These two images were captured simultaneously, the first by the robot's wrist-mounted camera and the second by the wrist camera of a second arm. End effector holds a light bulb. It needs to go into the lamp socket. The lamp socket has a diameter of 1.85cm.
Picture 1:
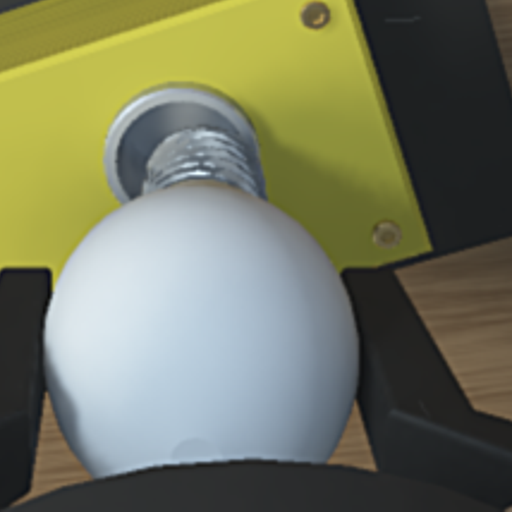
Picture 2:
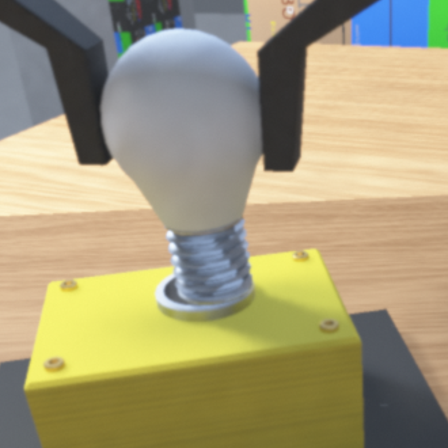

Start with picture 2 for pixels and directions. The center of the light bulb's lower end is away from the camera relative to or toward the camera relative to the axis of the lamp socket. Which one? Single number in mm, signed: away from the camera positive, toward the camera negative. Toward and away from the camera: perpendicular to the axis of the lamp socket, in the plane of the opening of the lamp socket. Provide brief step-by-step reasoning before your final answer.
Picture 2: leading end at [215, 289], lamp socket at [204, 285]
Picture 1: leading end at [204, 179], lamp socket at [181, 163]
Let g be the gap along the axis, d the offset away from picture 2's camera, and s the offset to the right in picture 2
s ≈ 2.3 mm
In picture 2 it looks -1.0 mm out along the axis: 0.9 g + 0.45 d = -1.0
In picture 1 it looks 2.2 mm out along the axis: 0.45 g - 0.85 d - 0.28 s = 2.2
Solving: g = 0.4 mm, d = -3.1 mm
Answer: -3.1
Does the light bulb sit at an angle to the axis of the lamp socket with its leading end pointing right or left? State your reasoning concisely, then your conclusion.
Leading end at [215, 289]
50 mm back along its center line: [173, 45]
If it were straight, that would be at [182, 45]
The difference has a component of 8.3 px left
At about 5.49 px/mm, that's 8.3 / 5.49 = 1.5 mm
Its back end leans asin(1.5 / 50) = 2° that way, so its leading end points right
Answer: Right
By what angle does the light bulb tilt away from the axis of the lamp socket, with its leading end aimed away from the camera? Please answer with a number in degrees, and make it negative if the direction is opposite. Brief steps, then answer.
Leading end at [215, 289]
50 mm back along its center line: [173, 45]
If it were straight, that would be at [182, 45]
The difference has a component of 1.1 px away from the camera
At about 1.02 px/mm, that's 1.1 / 1.02 = 1.1 mm
Its back end leans asin(1.1 / 50) = 1° that way, so its leading end points toward the camera
Answer: -1
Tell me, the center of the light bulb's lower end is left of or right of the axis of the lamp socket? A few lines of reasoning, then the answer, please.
Leading end at [215, 289], lamp socket at [204, 285]
Gap along the axis ≈ 0.4 mm
Pushed straight in, it lands at [216, 290]
Its miss has a component of 10.5 px right
Scale that way ≈ 4.56 px/mm
Offset = 10.5 / 4.56 = 2.3 mm
Answer: Right
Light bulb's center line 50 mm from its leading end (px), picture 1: [197, 440]
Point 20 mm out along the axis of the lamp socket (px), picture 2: [192, 199]
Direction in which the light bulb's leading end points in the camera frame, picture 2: [0.08, 0.84, 0.54]
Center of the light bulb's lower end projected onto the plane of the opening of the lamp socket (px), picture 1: [204, 177]
